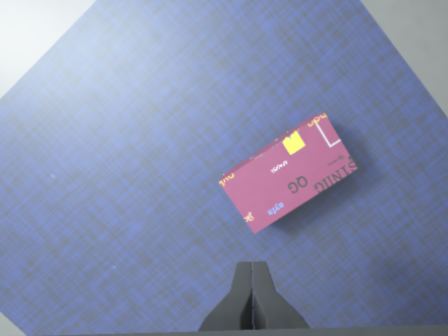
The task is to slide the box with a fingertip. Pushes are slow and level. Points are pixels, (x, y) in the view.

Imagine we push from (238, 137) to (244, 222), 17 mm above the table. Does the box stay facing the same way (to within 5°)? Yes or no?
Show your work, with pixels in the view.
In the view, it goes mostly down.
The center of mass is at (285, 171).
The push's line passes left of the center of mass.
Pushing down, left of the center of mass, turns it counterclockwise.
Answer: No
